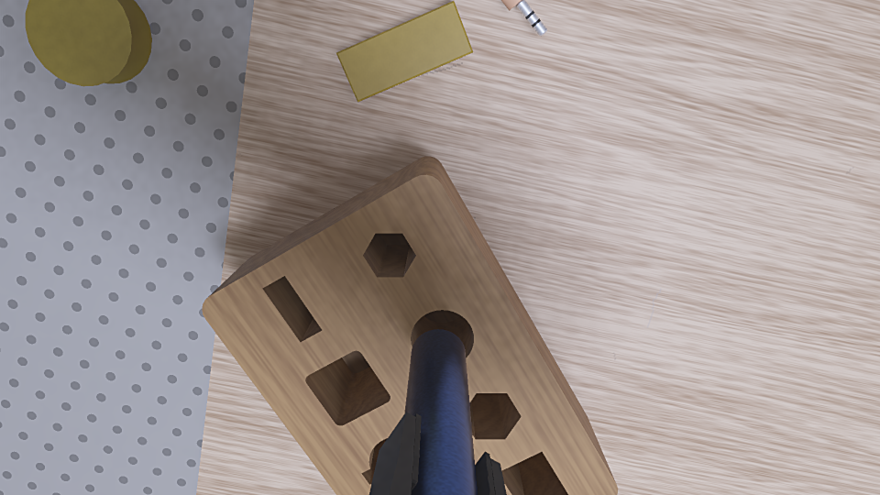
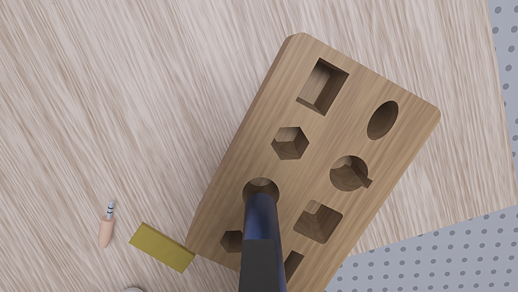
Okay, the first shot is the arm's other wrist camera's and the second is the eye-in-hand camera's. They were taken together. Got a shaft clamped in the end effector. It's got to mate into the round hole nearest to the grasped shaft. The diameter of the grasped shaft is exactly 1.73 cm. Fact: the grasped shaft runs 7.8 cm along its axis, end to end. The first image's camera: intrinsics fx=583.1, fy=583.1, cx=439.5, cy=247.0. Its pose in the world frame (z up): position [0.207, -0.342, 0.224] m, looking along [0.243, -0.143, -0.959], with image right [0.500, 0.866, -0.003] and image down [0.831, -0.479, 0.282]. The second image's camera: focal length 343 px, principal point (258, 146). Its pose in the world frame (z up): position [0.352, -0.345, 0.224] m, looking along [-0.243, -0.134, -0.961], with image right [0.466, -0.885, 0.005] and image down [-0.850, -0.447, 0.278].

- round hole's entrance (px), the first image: (442, 339)
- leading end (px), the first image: (438, 354)
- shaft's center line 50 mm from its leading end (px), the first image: (437, 451)
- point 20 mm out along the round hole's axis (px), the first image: (442, 367)
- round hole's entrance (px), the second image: (260, 194)
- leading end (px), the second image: (260, 207)
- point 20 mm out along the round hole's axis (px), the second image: (261, 210)
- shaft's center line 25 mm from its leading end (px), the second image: (261, 231)
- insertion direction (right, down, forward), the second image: [-0.01, -0.28, 0.96]
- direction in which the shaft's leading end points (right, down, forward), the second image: [-0.01, -0.28, 0.96]
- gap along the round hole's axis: 13 mm
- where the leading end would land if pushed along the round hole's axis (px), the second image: (260, 197)
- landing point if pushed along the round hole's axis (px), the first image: (438, 336)
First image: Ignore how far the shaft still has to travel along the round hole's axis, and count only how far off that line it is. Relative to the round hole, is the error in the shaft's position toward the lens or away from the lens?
Toward the lens
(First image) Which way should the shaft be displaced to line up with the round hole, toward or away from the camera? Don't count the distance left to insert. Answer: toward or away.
away
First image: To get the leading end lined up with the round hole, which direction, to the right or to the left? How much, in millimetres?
right, 1 mm
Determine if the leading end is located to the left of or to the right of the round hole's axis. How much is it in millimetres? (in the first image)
left, 1 mm
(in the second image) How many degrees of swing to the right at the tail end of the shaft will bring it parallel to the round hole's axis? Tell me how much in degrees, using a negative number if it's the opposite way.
0.0
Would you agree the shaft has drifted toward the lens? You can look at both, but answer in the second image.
No
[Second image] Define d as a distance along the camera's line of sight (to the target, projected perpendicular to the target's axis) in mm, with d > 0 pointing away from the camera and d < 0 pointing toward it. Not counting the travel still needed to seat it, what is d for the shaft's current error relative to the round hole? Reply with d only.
2
